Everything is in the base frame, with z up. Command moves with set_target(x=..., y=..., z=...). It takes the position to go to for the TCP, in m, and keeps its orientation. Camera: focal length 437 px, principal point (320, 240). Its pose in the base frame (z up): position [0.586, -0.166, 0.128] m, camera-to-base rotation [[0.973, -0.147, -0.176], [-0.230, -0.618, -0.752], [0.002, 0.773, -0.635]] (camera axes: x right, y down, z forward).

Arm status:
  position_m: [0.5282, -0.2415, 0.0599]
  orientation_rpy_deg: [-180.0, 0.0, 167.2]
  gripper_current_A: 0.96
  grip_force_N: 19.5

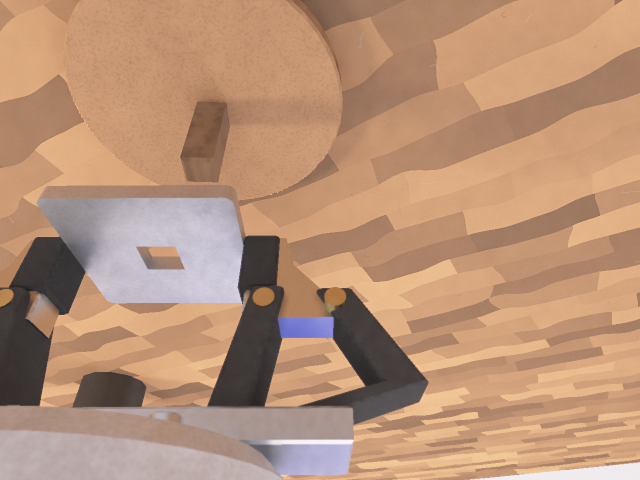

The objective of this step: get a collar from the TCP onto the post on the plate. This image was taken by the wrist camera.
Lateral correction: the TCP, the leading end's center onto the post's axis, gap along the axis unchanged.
set_target(x=0.5344, y=-0.2390, z=0.0599)
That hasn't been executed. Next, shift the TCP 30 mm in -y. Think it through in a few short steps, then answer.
Now at [0.5282, -0.2415, 0.0599]
Move by [0.0000, -0.0300, 0.0000]
x: 0.5282 + 0.0000 = 0.5282
y: -0.2415 - 0.0300 = -0.2715
z: 0.0599 + 0.0000 = 0.0599
=> set_target(x=0.5282, y=-0.2715, z=0.0599)
